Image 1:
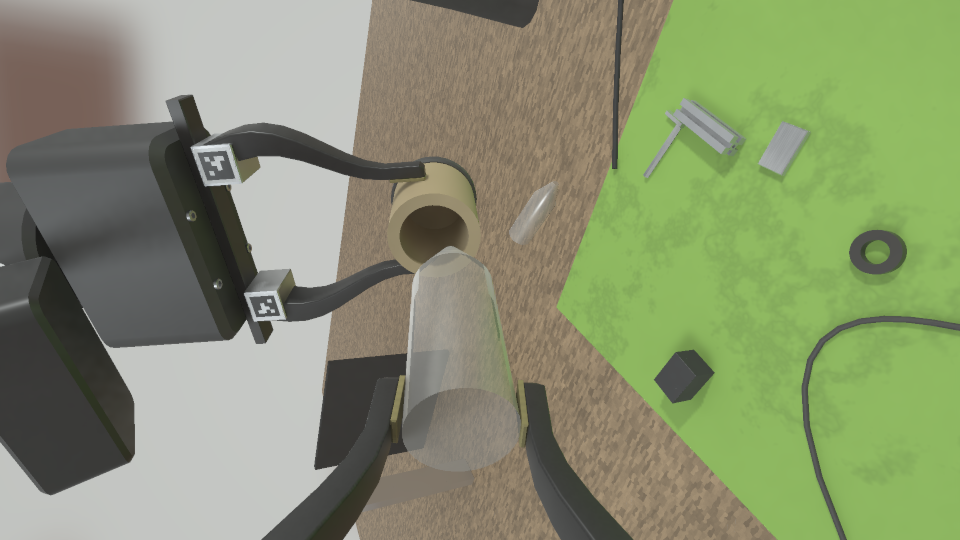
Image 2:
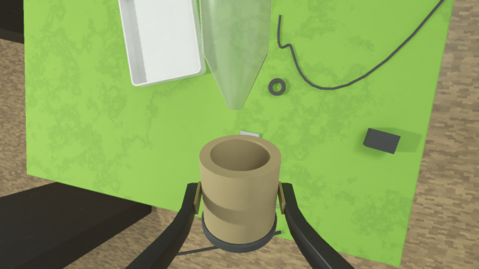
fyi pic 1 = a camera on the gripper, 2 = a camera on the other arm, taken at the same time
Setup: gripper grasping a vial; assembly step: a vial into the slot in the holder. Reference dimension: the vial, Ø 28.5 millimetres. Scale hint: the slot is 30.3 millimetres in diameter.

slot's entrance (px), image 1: (434, 237)
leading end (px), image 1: (450, 254)
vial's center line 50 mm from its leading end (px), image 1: (455, 330)
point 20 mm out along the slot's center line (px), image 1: (434, 259)
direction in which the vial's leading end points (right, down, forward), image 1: [-0.08, -0.50, 0.86]
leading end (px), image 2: (235, 107)
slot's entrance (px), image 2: (240, 153)
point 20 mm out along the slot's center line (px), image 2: (240, 116)
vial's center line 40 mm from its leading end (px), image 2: (235, 15)
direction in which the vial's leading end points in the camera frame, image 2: [-0.01, 0.88, 0.47]
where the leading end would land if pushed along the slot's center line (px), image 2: (235, 146)
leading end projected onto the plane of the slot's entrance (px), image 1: (448, 230)
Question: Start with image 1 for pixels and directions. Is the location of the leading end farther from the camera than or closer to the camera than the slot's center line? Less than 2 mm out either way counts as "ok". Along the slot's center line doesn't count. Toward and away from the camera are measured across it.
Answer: closer
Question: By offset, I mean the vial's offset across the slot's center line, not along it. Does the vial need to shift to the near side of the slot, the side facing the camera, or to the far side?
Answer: far
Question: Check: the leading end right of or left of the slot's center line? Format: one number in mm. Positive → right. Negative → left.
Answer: 6.5
